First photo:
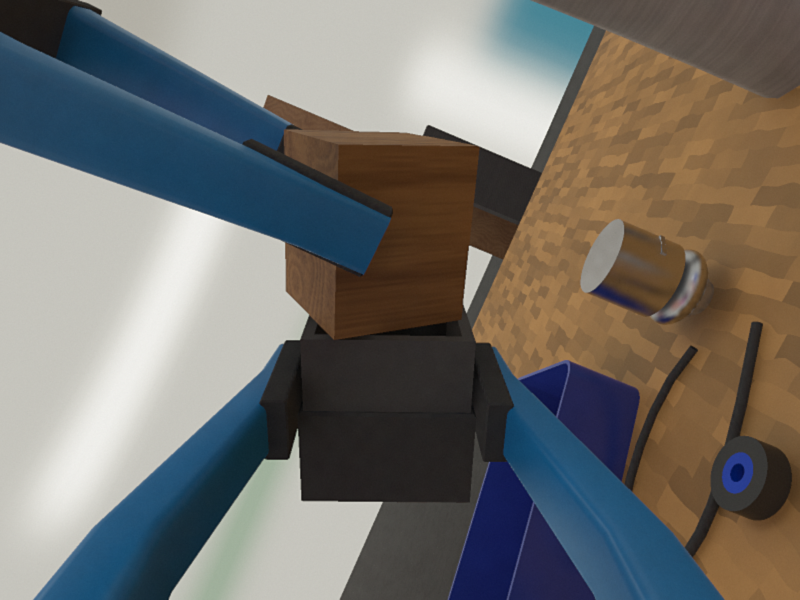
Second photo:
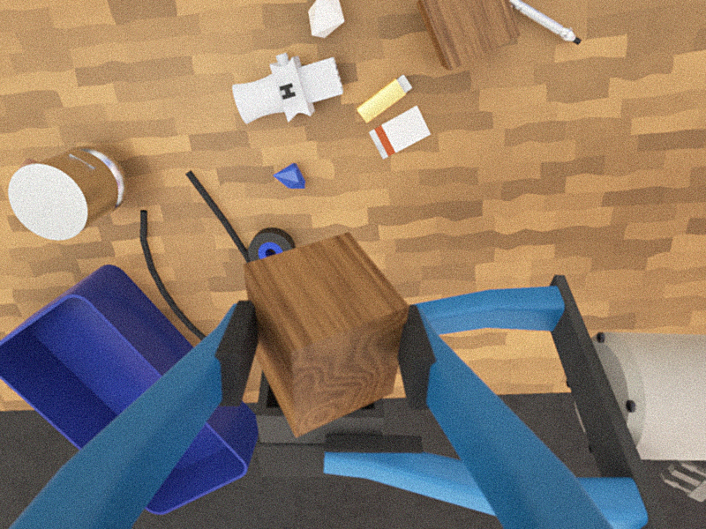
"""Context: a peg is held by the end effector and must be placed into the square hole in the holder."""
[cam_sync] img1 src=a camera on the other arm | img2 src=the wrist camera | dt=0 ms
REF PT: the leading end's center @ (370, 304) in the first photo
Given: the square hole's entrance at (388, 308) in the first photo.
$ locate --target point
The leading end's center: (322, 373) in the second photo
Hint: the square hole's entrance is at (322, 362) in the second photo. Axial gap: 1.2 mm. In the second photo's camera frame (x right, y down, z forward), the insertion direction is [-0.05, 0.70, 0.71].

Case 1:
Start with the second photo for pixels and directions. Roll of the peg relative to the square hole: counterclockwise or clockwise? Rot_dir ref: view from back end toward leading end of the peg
counterclockwise
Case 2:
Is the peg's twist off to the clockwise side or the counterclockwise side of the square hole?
counterclockwise
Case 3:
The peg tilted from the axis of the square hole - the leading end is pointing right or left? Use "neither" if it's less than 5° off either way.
neither
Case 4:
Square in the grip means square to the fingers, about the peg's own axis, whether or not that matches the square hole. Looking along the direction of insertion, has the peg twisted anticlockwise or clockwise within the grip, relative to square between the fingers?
anticlockwise
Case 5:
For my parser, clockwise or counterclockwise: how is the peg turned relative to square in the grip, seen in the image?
counterclockwise
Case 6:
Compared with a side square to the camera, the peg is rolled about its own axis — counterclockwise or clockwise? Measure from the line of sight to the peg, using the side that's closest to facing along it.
counterclockwise
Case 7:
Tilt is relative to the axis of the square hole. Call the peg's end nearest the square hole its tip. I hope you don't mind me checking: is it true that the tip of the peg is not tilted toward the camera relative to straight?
No
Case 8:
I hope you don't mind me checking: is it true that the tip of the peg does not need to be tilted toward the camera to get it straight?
Yes
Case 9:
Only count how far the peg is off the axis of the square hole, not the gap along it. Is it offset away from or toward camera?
Toward
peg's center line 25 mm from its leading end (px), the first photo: (373, 227)
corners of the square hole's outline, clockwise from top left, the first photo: (329, 286), (448, 288), (462, 336), (314, 334)
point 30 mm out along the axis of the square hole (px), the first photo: (390, 215)
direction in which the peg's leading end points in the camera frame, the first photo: [-0.06, 0.94, 0.34]
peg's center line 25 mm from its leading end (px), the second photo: (322, 333)
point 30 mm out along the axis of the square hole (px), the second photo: (323, 316)
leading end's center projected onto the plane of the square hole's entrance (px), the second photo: (322, 374)
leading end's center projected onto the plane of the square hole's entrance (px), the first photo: (370, 308)
